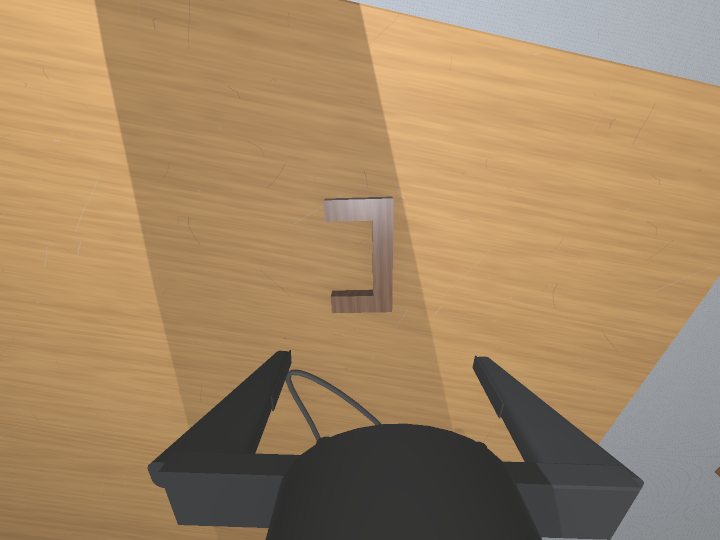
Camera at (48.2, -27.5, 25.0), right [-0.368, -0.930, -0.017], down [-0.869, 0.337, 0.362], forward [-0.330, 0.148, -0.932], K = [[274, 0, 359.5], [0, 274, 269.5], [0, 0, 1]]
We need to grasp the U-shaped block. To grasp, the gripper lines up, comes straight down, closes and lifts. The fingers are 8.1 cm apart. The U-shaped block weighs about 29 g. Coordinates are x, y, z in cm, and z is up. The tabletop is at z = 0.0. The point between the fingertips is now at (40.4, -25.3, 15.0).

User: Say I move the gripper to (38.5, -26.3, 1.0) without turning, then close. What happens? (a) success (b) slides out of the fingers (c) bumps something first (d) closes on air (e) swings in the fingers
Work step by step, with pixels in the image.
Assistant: Open fingertips: (347, 270) and (433, 272)
Their height above the table: 1.0 cm
Way in: clear.
The fingers overlap it by 0.4 cm from their tips.
Width at the pads: 1.8 cm
Once gripped, the pads press on it about 5° from head-on.
Weight: about 29 g
Center of mass: (368, 257), 1.8 cm horizontally from the middle of where it's gripped
The pads can hold that.
Answer: a

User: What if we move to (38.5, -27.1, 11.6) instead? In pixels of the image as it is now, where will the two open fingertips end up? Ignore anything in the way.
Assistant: (350, 332) and (491, 336)

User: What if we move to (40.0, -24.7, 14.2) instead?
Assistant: (289, 354) and (456, 359)

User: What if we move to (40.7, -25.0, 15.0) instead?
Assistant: (282, 352) and (465, 358)

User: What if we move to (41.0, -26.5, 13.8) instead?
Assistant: (316, 322) and (488, 327)

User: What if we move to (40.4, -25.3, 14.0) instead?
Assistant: (296, 341) and (465, 346)

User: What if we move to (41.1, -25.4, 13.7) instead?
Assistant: (294, 325) and (462, 330)

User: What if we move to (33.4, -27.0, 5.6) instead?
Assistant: (375, 340) and (471, 343)

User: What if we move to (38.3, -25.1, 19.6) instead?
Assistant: (279, 504) and (537, 513)
